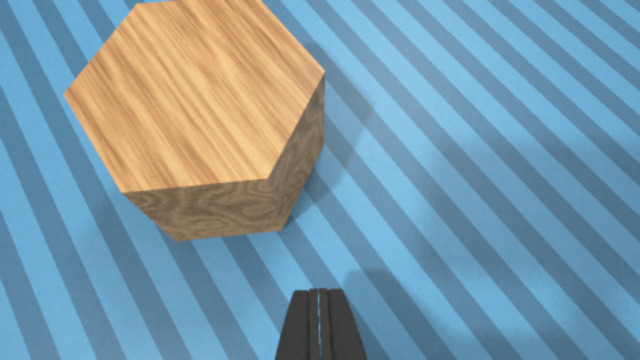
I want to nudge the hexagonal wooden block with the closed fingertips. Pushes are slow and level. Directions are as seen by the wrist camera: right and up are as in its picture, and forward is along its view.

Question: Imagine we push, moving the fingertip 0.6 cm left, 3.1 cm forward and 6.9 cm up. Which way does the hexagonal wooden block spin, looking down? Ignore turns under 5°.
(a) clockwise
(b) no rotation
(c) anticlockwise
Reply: c
